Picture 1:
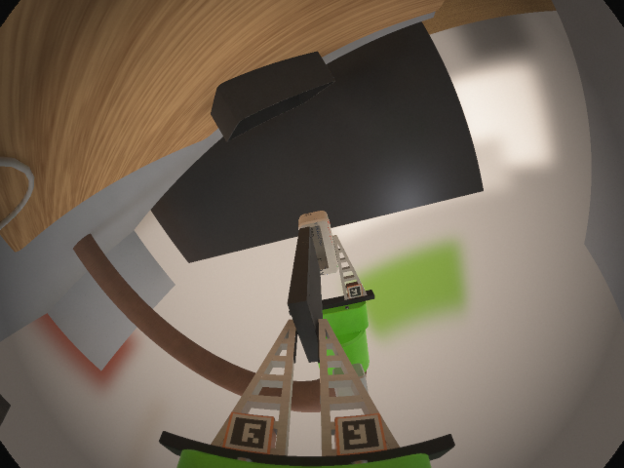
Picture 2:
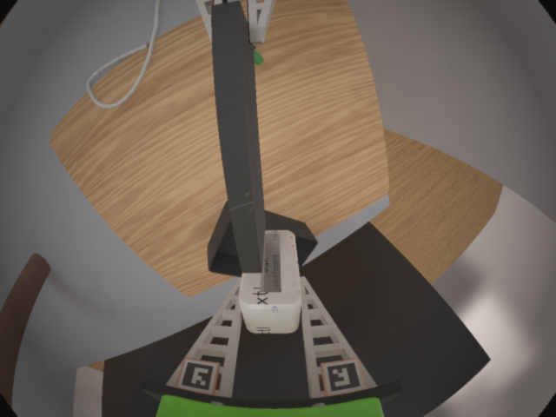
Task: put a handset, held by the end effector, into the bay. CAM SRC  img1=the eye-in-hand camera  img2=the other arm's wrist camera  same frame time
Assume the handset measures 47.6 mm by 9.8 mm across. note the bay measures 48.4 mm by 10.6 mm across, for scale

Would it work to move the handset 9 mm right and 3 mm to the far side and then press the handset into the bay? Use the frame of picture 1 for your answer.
Yes. It's already straight, so go ahead.
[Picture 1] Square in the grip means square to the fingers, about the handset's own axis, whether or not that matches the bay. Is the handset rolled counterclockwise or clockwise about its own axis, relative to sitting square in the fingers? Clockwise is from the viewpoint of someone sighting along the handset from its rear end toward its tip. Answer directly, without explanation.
Counterclockwise
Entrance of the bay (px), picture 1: [319, 248]
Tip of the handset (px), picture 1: [310, 250]
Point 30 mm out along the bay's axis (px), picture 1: [321, 263]
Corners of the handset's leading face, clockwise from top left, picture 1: [299, 228], [309, 226], [320, 270], [310, 272]
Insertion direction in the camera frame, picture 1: [-0.03, -0.38, 0.93]
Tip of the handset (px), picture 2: [255, 243]
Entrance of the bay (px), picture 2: [271, 258]
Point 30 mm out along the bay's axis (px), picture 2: [268, 214]
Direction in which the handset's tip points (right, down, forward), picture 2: [0.05, 0.88, 0.47]
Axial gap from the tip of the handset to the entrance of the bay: 8 mm
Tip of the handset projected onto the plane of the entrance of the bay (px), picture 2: [256, 254]
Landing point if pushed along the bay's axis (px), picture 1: [310, 246]
